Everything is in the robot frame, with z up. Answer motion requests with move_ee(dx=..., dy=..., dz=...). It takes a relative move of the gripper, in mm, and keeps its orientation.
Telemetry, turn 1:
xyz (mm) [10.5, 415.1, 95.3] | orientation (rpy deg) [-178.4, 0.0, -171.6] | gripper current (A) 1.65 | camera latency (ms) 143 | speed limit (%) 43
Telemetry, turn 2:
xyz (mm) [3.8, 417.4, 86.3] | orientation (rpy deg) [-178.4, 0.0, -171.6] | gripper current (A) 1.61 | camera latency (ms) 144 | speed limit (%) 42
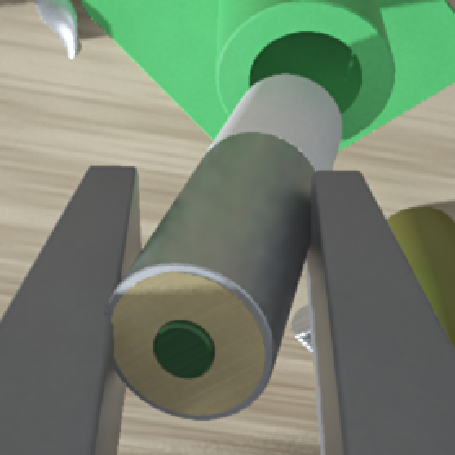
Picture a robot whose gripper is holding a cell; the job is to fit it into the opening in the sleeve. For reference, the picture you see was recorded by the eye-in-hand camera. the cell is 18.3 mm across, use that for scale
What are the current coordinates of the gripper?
[3.8, 417.4, 86.3]

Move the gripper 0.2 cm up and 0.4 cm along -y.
move_ee(dx=0.0, dy=-4.0, dz=2.0)
